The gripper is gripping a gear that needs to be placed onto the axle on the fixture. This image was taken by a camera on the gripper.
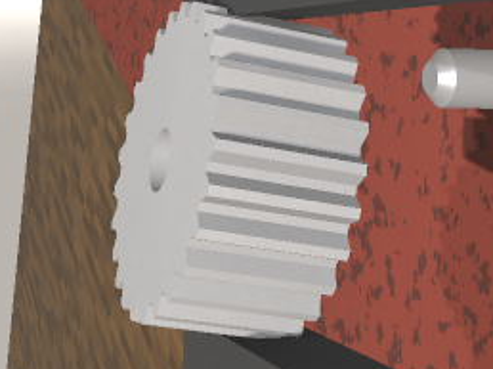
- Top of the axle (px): [429, 77]
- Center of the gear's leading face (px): [295, 182]
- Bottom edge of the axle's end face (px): [429, 94]
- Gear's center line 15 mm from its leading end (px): [164, 160]
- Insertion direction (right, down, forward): [0.96, 0.02, 0.29]
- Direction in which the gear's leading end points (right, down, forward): [0.94, 0.18, 0.30]
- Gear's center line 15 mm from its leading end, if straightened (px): [162, 182]
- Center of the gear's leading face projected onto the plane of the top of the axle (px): [408, 182]

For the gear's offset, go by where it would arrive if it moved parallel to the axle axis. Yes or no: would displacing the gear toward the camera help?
Yes

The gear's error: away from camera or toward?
Away from the camera.

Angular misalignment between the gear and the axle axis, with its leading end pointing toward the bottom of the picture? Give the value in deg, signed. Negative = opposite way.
8.8

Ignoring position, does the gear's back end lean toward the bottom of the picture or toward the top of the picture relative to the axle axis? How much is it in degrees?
Up, 8.8°

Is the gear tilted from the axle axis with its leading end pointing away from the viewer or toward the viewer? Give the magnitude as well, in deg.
Away, 1.2°
